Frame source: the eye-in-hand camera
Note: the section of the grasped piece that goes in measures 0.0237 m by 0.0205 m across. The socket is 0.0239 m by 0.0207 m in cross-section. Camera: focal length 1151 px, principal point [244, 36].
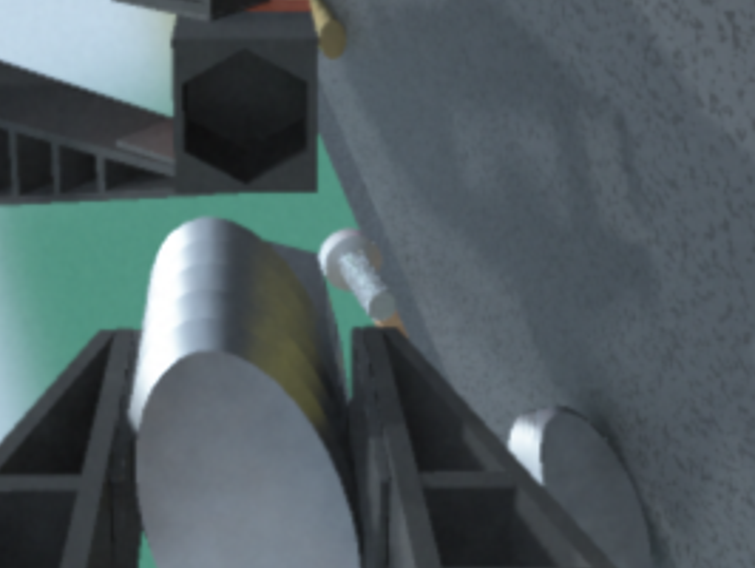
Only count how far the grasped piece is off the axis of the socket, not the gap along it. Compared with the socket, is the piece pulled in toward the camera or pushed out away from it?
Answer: Pushed out
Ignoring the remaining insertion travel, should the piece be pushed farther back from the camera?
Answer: No.
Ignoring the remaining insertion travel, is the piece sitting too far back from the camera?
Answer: Yes.
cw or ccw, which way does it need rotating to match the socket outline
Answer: cw
